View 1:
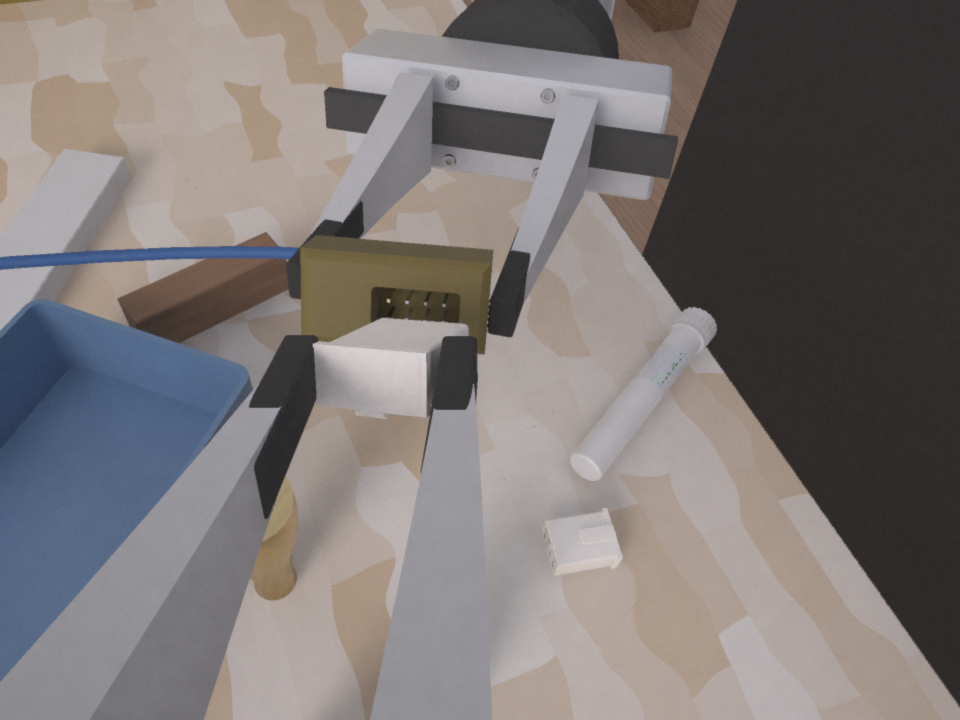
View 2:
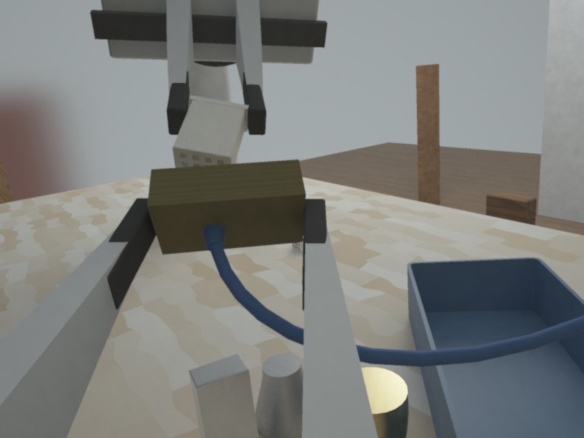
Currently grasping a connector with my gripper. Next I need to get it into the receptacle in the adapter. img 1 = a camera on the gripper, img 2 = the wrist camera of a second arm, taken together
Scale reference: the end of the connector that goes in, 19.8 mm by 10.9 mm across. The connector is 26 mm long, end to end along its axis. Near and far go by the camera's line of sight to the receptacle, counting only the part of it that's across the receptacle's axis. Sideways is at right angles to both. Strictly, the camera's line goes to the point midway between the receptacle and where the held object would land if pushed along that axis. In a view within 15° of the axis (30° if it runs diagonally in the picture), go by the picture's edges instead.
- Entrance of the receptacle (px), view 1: x=415, y=313
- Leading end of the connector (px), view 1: x=423, y=346
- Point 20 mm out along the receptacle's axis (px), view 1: x=403, y=342
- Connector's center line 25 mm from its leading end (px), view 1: x=372, y=378
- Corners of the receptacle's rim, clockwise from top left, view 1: x=371, y=286, x=460, y=293, x=457, y=340, x=370, y=333
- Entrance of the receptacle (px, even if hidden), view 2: x=213, y=190
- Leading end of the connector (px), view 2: x=202, y=163
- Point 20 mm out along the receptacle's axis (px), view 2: x=212, y=149
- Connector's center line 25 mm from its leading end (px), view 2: x=219, y=114
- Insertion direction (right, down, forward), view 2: [0.14, 0.75, -0.65]
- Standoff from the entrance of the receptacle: 15 mm
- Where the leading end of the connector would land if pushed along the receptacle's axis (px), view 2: x=202, y=196
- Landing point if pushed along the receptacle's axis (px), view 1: x=430, y=323
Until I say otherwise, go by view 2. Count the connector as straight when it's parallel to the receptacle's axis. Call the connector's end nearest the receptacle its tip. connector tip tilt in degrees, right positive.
-15
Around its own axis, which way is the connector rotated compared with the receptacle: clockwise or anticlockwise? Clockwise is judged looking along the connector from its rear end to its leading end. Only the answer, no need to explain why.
Anticlockwise
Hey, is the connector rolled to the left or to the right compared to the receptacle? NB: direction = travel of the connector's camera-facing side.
Right
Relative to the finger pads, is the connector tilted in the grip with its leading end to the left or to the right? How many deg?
Left, 15°
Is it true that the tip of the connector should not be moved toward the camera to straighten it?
No
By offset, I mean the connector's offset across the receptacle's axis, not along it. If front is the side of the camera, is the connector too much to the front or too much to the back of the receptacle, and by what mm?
Too much to the back, 2 mm.
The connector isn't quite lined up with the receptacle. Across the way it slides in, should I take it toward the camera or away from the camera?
toward
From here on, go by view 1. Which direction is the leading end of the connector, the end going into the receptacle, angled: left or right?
right
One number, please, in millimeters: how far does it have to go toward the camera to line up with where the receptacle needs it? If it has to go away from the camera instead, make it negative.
+1 mm
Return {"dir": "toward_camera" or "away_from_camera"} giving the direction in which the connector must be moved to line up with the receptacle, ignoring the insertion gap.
{"dir": "toward_camera"}
